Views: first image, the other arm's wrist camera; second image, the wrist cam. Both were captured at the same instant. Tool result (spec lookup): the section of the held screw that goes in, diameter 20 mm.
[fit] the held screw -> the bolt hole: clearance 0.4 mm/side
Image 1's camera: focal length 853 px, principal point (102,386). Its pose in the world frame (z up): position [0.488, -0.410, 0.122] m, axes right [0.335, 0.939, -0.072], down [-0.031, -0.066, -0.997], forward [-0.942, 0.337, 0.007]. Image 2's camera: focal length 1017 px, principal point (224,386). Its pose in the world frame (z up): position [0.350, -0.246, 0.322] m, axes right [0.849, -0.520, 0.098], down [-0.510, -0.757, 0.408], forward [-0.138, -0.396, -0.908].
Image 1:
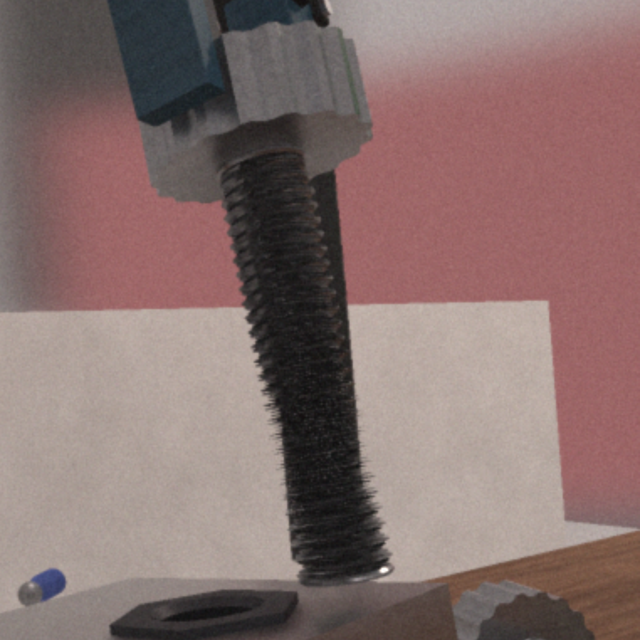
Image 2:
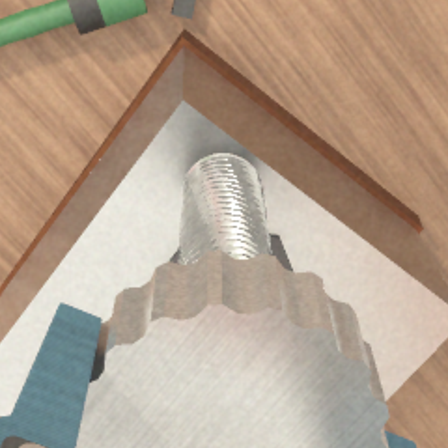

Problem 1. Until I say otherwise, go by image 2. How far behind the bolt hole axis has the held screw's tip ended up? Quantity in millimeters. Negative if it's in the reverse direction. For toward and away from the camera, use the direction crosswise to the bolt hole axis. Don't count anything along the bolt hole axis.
-29.3
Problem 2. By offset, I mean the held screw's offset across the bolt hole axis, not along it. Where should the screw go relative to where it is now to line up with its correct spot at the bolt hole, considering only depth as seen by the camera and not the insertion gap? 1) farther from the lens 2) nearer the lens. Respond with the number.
1
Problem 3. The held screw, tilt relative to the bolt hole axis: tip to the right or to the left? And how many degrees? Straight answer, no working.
Right, 1°
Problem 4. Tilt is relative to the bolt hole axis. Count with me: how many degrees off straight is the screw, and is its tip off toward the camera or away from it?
2 degrees, toward the camera.
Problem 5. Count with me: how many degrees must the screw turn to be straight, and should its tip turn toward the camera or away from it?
2 degrees, away from the camera.
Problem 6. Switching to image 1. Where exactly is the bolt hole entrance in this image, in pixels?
(205,607)
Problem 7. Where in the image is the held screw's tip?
(346,577)
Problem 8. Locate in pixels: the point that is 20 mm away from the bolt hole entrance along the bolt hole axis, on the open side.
(190,511)
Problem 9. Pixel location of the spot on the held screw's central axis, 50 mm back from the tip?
(296,339)
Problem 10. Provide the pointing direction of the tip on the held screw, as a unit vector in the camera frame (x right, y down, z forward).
[0.18, 0.98, -0.12]
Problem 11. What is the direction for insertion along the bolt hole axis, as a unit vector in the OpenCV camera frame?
[0.14, 0.99, -0.09]
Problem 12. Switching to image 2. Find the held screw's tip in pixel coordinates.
(222,191)
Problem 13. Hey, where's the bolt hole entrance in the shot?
(228,298)
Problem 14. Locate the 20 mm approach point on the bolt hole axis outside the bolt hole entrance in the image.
(231,332)
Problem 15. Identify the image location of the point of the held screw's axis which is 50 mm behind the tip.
(225,281)
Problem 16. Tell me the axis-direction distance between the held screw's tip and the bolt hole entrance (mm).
2.7 mm
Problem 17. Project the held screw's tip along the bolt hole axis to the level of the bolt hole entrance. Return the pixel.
(222,187)
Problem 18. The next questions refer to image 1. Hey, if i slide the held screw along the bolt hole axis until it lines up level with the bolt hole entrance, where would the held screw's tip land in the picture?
(348,591)
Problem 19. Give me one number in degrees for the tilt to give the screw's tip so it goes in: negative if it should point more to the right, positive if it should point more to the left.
+2°
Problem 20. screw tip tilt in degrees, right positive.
2
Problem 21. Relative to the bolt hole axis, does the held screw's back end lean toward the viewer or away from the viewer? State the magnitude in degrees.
Away, 1°
